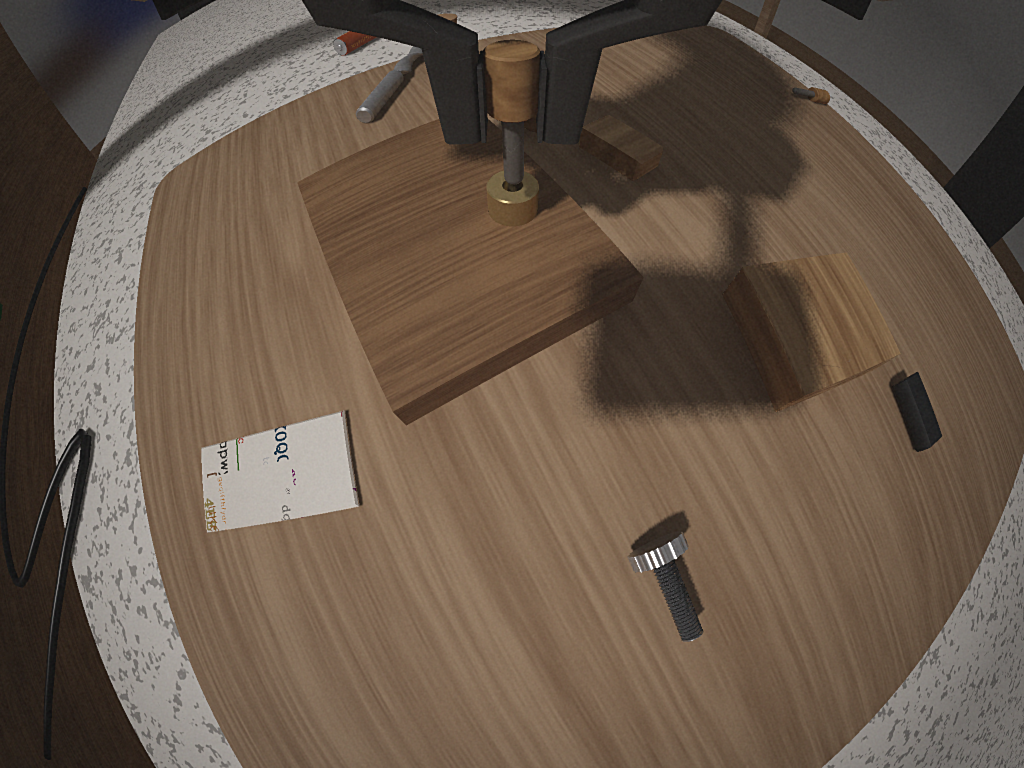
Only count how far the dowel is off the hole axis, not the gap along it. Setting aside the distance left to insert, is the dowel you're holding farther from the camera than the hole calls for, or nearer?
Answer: Nearer
